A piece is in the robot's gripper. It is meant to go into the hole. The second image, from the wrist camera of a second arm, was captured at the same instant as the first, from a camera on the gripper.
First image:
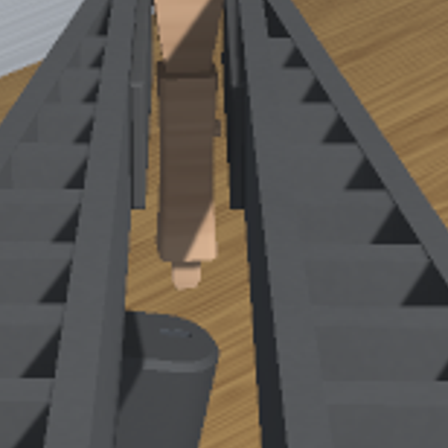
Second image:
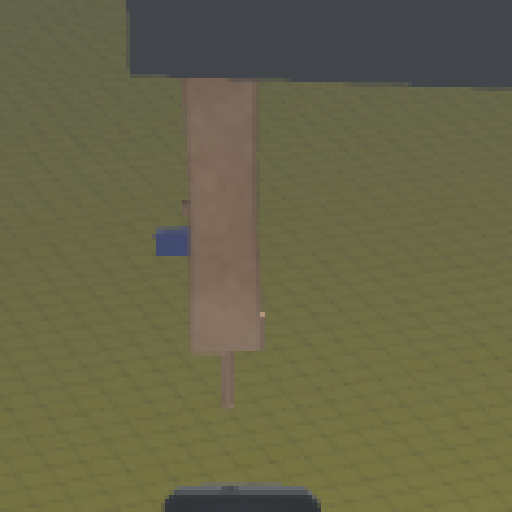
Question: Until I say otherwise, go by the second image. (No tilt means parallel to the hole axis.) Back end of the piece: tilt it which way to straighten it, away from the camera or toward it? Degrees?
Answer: Away from the camera, 11°
